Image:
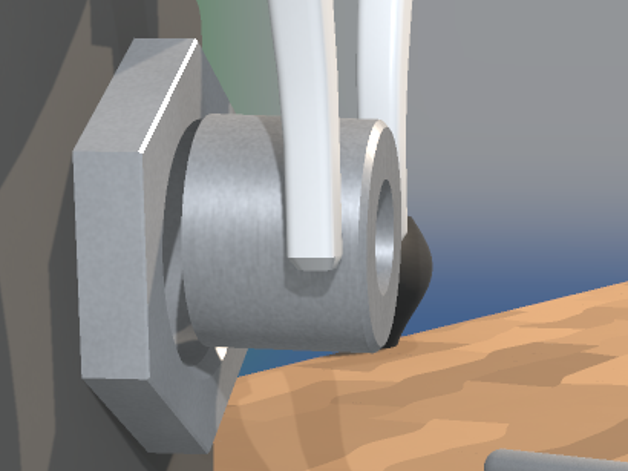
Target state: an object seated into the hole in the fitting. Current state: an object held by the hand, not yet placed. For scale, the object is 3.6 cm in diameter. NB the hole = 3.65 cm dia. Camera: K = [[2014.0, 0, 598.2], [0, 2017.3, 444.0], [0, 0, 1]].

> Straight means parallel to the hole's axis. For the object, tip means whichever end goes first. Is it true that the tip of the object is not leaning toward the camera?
No

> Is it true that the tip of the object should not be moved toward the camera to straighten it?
Yes

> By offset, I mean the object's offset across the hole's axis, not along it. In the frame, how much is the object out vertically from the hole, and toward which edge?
3.0 mm, toward the top edge

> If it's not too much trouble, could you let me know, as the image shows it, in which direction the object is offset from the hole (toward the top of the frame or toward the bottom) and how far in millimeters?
Toward the top of the frame, 3.0 mm

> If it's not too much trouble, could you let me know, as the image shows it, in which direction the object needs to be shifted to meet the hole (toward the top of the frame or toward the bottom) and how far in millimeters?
Toward the bottom of the frame, 3.0 mm
